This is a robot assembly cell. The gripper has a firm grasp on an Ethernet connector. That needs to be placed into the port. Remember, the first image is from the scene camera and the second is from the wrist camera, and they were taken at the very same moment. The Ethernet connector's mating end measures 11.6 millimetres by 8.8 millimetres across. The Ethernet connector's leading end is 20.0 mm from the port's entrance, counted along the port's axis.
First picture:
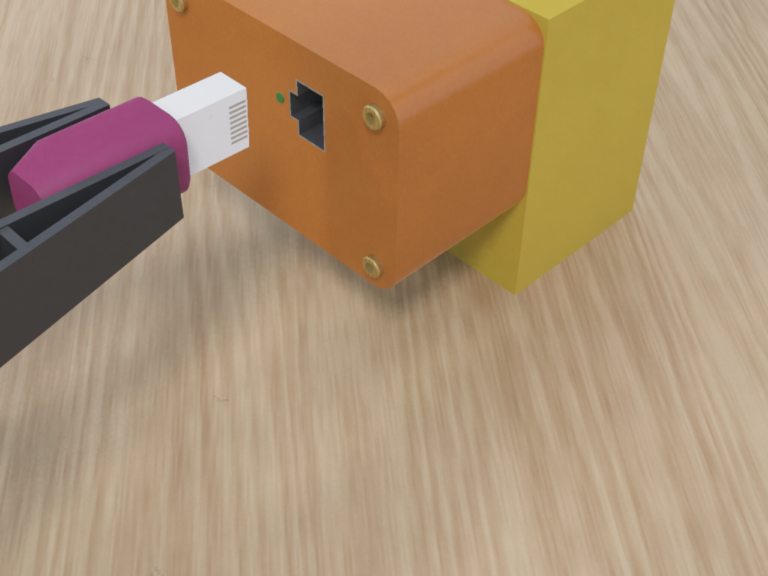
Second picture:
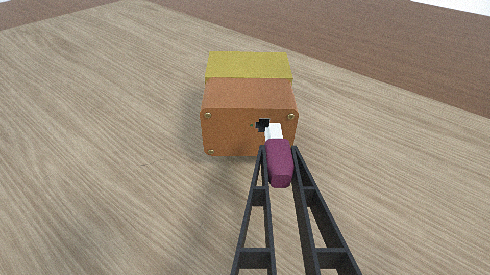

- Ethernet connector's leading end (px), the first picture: [236, 109]
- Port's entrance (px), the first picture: [310, 116]
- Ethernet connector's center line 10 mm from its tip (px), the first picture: [188, 131]
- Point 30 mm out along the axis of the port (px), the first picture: [181, 184]
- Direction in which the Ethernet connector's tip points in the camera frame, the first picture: [0.71, -0.45, 0.54]
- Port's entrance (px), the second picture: [263, 125]
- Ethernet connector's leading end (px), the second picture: [273, 130]
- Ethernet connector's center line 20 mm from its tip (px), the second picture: [277, 153]
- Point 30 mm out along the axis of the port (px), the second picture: [266, 156]
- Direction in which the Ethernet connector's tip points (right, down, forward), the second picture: [-0.01, -0.66, 0.75]
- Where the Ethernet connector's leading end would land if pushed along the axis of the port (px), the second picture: [271, 110]
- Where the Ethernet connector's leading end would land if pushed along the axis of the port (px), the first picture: [323, 64]
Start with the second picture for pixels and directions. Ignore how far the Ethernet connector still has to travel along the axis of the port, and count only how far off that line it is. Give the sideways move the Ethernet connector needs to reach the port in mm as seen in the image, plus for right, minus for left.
-6.0 mm
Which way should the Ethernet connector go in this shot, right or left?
It should go left.
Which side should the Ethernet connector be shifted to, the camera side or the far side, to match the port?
The far side, 12.1 mm.
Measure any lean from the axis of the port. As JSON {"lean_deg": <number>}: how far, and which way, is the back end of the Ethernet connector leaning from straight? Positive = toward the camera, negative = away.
{"lean_deg": 1.5}
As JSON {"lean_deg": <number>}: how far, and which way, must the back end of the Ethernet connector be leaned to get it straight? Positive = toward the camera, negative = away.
{"lean_deg": -1.5}
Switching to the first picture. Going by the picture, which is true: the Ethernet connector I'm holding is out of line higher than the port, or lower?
higher
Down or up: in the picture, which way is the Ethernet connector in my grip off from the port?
up
